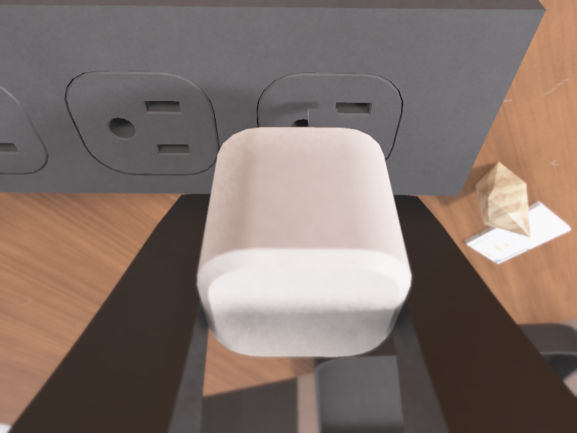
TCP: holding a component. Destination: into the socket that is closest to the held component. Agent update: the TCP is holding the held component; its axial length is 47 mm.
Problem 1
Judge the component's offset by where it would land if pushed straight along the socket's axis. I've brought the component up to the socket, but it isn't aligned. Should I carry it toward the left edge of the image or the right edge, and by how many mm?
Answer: The right edge, 6.9 mm
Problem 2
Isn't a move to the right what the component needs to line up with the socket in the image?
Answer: Yes
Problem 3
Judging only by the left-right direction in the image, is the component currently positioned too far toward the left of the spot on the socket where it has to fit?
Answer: Yes
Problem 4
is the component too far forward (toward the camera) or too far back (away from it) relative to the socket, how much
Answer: too far forward, 3.1 mm
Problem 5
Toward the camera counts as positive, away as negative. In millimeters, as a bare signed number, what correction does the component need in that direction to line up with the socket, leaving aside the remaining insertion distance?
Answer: -3.1
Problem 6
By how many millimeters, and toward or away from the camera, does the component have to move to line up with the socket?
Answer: 3.1 mm away from the camera.
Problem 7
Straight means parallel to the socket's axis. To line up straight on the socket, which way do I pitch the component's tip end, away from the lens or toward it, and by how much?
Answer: Toward the lens, 3°
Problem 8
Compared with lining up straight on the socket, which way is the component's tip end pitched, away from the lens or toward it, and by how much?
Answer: Away from the lens, 3°
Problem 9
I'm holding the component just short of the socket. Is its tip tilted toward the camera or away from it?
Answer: Away from the camera.
